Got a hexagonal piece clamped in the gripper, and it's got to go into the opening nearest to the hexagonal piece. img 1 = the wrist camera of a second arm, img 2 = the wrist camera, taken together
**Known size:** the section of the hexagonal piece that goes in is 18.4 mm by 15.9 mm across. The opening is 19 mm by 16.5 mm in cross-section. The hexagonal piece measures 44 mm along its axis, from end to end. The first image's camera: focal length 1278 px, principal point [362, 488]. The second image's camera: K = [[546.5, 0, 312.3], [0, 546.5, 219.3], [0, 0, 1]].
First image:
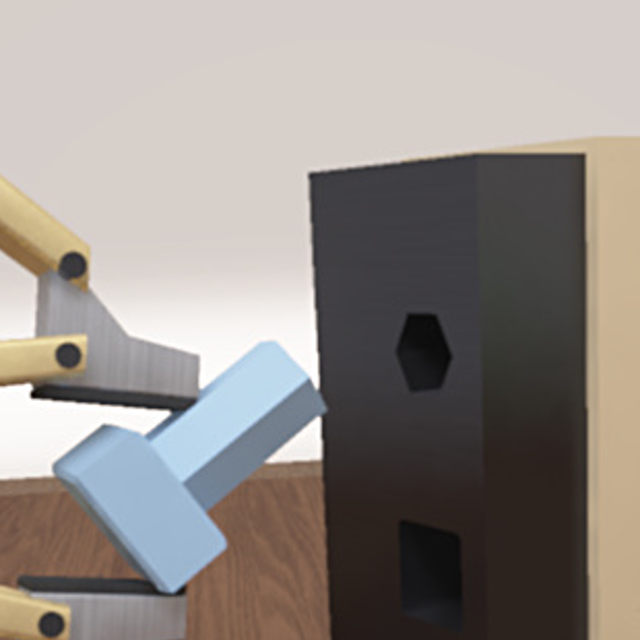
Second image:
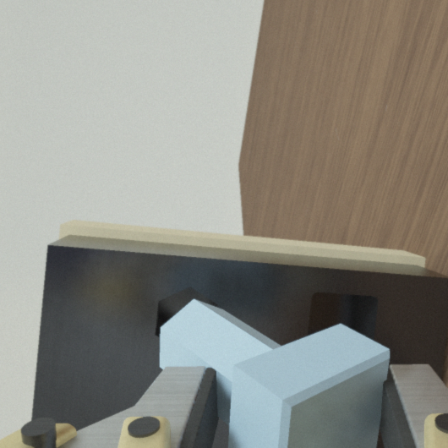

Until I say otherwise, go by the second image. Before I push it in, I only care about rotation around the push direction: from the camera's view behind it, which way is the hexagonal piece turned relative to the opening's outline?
Counterclockwise
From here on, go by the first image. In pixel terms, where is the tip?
[293, 374]
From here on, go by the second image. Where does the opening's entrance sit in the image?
[186, 319]
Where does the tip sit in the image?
[192, 337]
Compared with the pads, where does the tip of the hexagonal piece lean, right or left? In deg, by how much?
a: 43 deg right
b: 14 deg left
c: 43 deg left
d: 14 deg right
c
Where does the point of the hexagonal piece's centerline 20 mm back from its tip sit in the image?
[248, 377]
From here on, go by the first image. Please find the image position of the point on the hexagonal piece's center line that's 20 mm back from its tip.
[210, 443]
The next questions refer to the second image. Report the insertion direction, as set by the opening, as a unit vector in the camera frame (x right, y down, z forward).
[-0.23, -0.07, 0.97]
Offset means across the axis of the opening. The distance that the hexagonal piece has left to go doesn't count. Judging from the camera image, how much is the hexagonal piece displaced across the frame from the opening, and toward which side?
1 mm toward the right
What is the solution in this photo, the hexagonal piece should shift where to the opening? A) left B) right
A
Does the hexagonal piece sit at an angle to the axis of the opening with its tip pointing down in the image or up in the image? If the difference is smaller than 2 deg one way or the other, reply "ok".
Up
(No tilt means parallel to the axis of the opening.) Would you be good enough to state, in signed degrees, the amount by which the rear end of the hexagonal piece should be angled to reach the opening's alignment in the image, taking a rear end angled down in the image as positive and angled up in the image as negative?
-12°
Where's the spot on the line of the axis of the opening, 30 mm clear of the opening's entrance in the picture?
[187, 352]
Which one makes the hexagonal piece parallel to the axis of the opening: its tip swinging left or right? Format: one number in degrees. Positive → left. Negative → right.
-32
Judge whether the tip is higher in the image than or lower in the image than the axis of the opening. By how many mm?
5 mm higher
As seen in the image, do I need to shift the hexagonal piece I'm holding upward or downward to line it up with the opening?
downward
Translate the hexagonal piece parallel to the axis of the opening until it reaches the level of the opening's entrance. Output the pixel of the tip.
[190, 303]
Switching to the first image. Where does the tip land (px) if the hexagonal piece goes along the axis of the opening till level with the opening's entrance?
[437, 358]
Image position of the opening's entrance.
[423, 354]
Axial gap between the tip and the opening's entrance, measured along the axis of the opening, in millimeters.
34 mm
